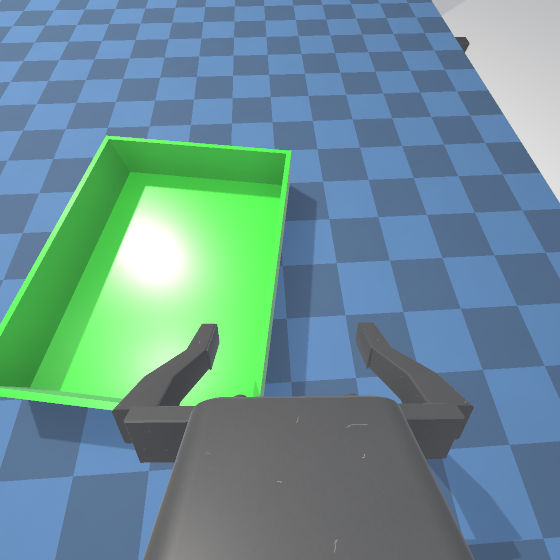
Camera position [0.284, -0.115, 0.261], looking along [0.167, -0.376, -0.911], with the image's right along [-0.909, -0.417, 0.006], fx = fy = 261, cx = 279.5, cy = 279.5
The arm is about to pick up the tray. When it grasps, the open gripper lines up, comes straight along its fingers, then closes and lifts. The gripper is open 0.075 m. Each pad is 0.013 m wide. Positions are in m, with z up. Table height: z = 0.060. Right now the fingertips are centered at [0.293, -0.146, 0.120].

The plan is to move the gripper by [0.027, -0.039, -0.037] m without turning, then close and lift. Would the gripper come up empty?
No.

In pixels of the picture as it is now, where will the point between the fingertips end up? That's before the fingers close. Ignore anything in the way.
[274, 282]

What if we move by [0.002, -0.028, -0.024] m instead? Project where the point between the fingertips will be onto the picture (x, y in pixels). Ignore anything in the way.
[301, 301]

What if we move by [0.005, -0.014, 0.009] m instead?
[290, 301]
